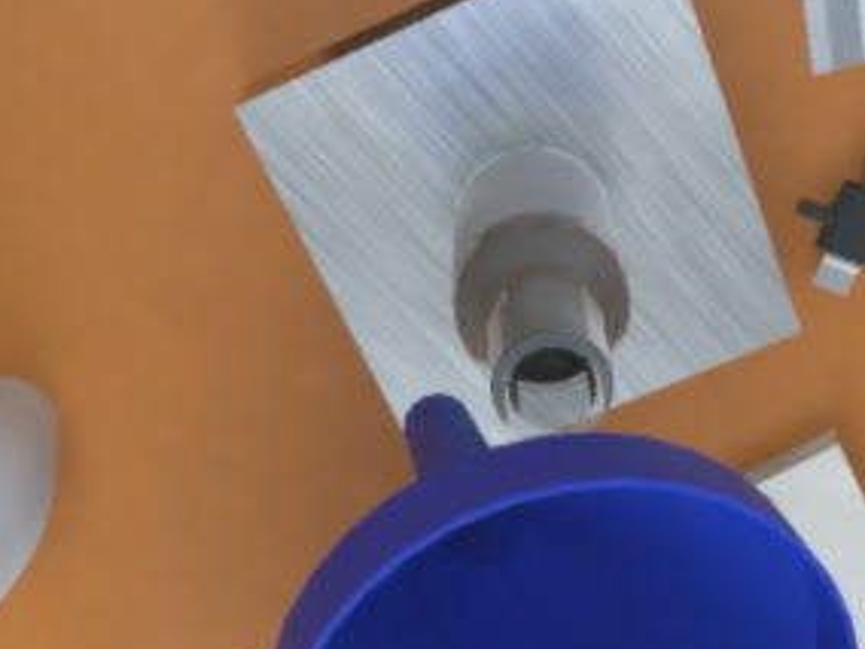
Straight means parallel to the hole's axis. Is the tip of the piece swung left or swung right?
It's swung left.
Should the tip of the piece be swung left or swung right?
It should be swung right.
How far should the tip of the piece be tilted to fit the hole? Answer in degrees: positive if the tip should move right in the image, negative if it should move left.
+11°
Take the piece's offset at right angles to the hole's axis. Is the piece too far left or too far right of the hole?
left
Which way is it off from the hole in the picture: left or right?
Left
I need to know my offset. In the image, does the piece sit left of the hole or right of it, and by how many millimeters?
Left of it, 17.0 mm
